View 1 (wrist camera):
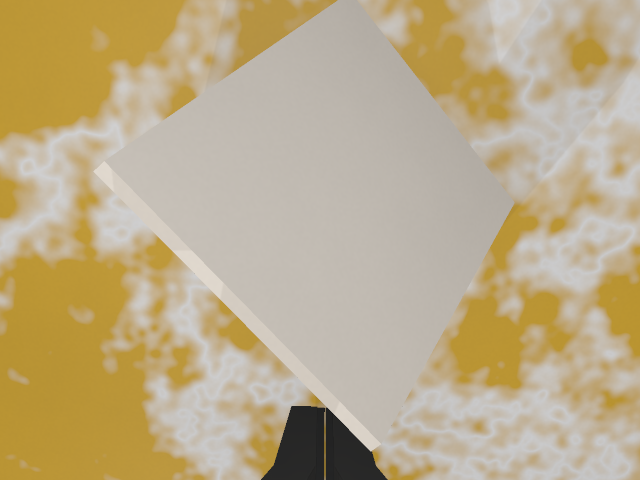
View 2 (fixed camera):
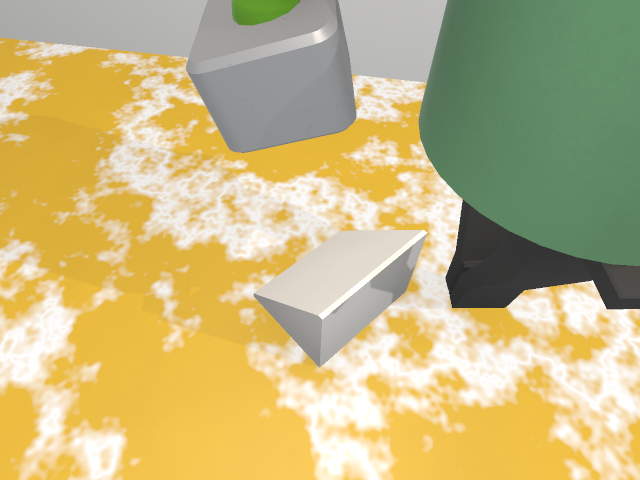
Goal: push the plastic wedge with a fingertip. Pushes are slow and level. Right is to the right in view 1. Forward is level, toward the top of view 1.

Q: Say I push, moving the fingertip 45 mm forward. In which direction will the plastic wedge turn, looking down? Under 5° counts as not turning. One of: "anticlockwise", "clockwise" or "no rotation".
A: anticlockwise

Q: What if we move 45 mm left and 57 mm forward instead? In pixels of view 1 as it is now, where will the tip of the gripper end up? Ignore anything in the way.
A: [102, 209]
